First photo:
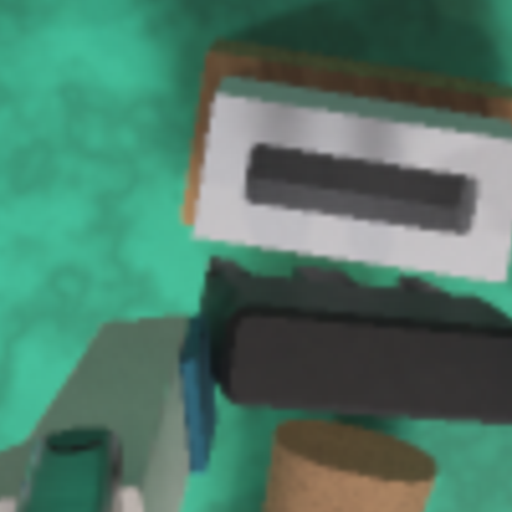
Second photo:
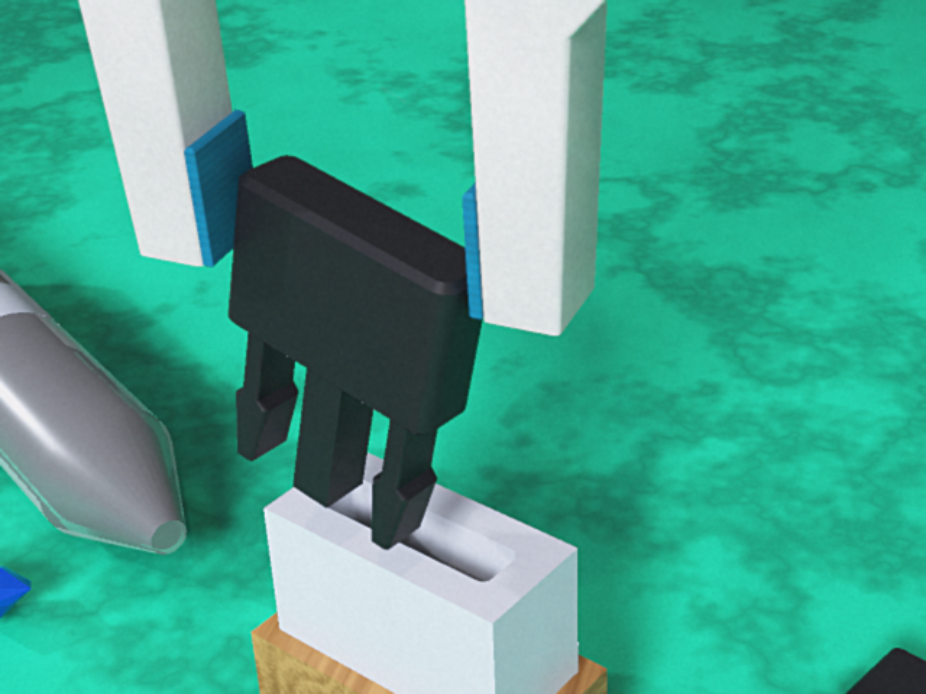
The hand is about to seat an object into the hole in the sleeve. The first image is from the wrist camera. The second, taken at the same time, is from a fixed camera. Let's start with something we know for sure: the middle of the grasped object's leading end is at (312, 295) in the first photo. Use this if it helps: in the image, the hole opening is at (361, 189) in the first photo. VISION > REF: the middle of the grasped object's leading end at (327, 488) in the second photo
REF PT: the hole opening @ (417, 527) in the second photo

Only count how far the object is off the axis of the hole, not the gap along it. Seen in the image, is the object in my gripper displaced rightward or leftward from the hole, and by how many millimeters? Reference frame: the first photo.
Leftward, 7 mm
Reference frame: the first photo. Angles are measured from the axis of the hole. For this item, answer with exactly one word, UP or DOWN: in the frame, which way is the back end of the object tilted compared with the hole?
UP
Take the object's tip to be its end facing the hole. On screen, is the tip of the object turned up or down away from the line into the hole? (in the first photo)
down
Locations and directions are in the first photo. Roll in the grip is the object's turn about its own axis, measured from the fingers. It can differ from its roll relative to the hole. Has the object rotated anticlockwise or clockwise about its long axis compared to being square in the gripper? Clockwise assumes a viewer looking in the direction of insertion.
Clockwise
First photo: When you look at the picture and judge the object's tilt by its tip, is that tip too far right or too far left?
The tip is too far left.
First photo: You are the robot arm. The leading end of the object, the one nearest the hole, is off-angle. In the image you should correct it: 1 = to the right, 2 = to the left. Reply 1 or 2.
1
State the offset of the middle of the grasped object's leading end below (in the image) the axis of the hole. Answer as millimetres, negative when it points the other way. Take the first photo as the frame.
11
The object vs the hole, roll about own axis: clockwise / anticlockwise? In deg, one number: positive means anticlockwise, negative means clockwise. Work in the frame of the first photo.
1
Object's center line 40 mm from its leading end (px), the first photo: (382, 362)
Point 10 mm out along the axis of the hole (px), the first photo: (363, 202)
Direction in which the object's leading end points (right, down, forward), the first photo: [-0.28, -0.07, 0.96]
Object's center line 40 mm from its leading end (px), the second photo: (360, 238)
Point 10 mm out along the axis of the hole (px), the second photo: (413, 471)
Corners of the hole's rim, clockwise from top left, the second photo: (318, 503), (355, 476), (521, 553), (485, 584)
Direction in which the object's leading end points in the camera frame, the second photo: [-0.15, 0.81, 0.57]
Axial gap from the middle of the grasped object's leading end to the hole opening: 13 mm
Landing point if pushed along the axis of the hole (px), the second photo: (335, 560)
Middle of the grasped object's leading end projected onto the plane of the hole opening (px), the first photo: (313, 274)
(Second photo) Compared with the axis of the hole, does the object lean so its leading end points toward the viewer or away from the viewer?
Away
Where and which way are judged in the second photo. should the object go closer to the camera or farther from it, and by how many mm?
farther from the camera, 6 mm
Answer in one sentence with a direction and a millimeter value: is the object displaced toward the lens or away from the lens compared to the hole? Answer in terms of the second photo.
It is displaced 6 mm toward the lens.
